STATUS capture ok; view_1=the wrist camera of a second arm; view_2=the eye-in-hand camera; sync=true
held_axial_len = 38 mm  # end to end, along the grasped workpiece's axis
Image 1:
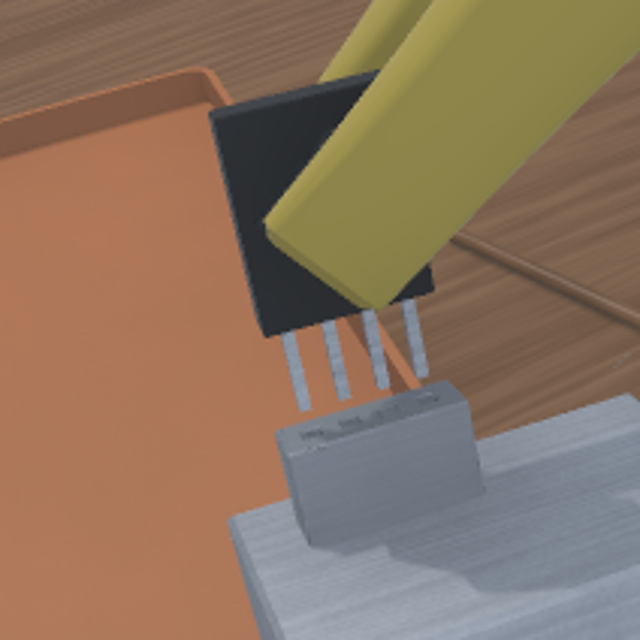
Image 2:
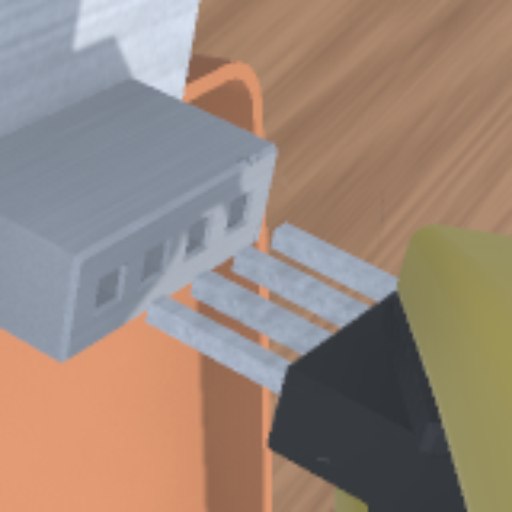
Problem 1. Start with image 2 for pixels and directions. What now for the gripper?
Turn the grasped workpiece 2.3° counterclockwise, as seen from its tail end. Then push it straight in.
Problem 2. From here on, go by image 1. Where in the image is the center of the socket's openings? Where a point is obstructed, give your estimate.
[370, 415]
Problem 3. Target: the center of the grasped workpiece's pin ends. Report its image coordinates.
[363, 391]
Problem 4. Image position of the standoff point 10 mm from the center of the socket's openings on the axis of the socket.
[354, 342]
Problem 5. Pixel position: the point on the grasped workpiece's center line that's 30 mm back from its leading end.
[314, 161]
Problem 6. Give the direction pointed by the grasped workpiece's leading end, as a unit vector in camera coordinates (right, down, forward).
[0.17, 0.91, 0.38]
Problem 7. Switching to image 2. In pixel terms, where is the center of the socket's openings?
[178, 249]
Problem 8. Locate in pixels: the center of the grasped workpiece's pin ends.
[219, 269]
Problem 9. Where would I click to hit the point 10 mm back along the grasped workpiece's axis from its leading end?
[344, 334]
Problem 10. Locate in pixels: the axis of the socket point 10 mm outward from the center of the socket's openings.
[299, 313]
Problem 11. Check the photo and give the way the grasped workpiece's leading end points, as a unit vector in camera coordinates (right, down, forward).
[-0.76, -0.44, 0.48]
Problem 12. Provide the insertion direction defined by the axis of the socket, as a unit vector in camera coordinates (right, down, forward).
[-0.76, -0.44, 0.48]
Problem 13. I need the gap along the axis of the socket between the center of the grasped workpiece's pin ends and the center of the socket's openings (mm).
3.4 mm
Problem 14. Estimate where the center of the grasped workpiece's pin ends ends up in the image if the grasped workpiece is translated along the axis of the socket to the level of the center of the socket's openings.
[179, 248]
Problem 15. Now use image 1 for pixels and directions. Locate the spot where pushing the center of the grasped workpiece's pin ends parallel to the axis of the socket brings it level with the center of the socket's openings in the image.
[369, 415]
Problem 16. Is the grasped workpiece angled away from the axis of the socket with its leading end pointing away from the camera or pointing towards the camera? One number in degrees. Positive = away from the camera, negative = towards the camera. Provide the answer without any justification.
0.2
